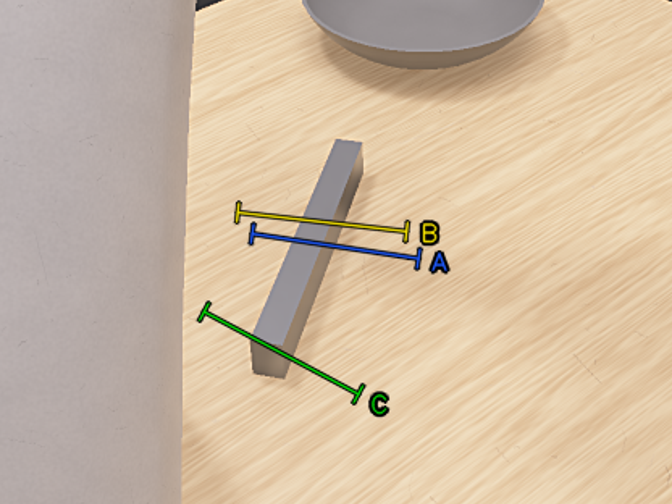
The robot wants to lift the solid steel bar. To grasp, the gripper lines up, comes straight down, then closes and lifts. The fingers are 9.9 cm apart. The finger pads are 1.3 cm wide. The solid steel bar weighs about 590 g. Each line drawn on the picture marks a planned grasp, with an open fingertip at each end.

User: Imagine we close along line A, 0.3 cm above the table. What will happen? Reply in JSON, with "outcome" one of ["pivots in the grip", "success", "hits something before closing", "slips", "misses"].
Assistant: {"outcome": "success"}
